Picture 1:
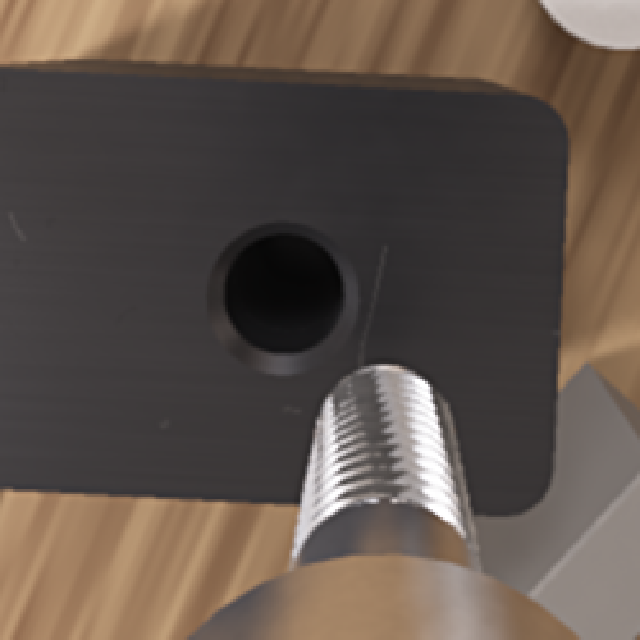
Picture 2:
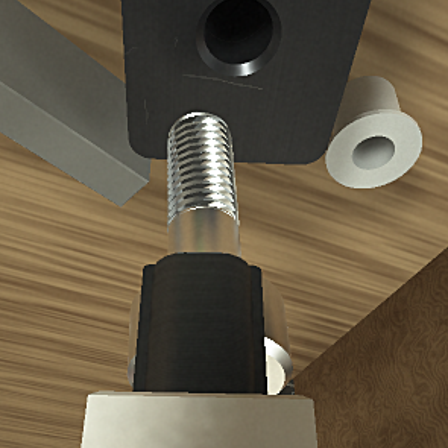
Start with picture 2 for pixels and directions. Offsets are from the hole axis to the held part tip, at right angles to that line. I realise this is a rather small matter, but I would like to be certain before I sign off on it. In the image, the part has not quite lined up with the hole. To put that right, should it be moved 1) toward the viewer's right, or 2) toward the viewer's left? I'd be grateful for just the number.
1
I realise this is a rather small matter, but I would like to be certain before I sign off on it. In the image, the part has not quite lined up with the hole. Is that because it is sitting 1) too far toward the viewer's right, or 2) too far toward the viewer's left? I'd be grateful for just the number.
2
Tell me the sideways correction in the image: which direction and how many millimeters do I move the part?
Right, 10.1 mm
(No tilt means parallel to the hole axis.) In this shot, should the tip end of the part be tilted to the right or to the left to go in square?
It should be tilted to the right.
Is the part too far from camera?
Yes
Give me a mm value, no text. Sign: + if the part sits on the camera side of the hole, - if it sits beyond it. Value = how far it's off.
-13.2
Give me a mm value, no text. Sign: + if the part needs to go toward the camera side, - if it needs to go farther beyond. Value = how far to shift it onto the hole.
13.2
